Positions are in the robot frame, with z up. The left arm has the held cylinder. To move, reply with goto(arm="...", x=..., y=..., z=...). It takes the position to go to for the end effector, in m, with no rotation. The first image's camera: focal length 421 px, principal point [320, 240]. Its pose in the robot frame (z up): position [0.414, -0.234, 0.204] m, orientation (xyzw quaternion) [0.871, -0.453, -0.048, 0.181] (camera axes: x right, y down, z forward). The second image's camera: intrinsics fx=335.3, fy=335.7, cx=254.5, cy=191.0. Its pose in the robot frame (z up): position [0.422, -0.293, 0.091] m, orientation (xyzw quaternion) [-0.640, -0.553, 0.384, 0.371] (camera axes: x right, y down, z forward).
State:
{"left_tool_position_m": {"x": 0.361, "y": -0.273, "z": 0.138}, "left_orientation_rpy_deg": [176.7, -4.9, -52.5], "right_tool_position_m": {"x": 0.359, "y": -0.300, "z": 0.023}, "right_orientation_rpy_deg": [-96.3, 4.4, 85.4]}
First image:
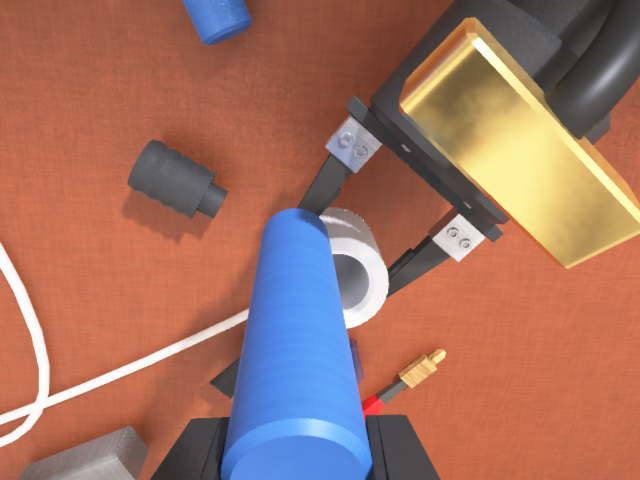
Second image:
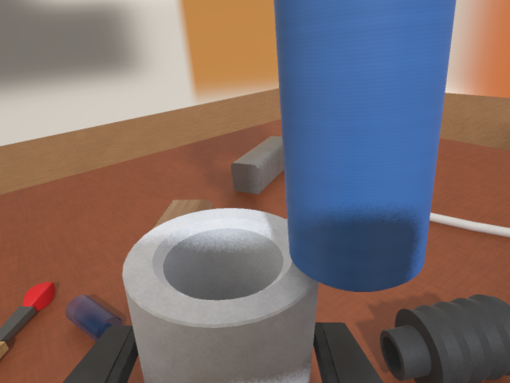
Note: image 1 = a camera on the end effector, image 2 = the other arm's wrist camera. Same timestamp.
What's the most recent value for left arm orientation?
[176.7, -4.9, -52.5]
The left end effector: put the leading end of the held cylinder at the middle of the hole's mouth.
goto(arm="left", x=0.353, y=-0.300, z=0.138)
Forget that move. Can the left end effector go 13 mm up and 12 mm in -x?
goto(arm="left", x=0.349, y=-0.273, z=0.151)
